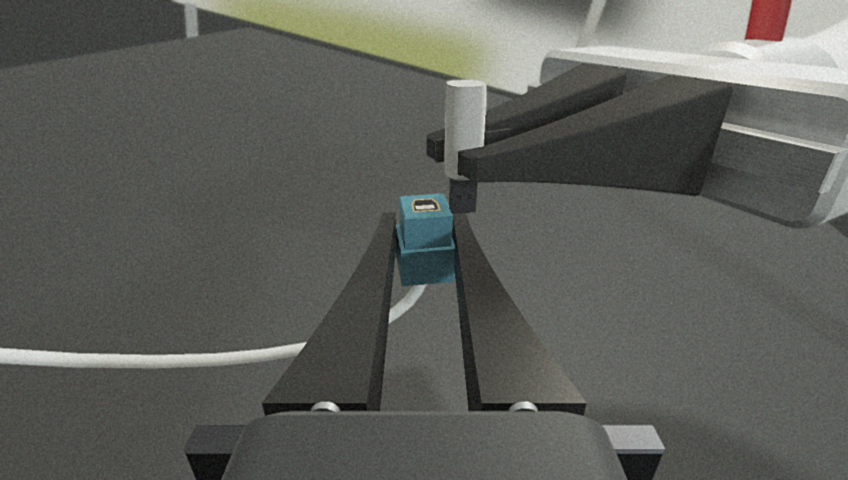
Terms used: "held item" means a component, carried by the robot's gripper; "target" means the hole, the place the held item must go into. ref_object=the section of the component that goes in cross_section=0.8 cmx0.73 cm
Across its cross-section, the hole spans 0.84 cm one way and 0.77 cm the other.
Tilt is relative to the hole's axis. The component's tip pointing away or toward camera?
toward
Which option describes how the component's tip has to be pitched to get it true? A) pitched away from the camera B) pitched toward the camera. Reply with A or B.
A
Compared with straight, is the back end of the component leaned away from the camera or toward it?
Away from the camera
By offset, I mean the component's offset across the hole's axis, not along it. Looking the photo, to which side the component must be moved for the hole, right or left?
Left
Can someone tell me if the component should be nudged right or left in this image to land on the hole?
It should be nudged left.
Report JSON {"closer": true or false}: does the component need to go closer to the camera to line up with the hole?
{"closer": false}
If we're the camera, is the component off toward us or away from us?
toward us
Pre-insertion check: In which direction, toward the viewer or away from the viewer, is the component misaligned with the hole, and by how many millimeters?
Toward the viewer, 8.3 mm
